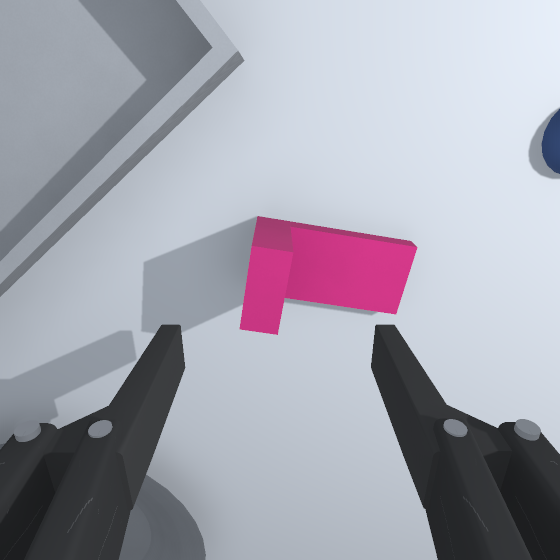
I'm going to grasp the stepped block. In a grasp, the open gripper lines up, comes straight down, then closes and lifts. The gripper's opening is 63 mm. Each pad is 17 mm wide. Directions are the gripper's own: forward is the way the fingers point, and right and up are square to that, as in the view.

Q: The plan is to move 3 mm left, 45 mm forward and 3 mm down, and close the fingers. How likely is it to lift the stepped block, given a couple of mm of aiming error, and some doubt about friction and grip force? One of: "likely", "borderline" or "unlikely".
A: unlikely

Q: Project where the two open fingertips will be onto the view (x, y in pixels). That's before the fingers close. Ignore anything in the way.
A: [199, 297] and [342, 297]

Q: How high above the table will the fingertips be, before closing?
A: 55 mm

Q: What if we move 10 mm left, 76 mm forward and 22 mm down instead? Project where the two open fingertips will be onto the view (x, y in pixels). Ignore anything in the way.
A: [200, 303] and [319, 303]

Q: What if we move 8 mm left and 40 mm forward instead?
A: [185, 296] and [333, 295]
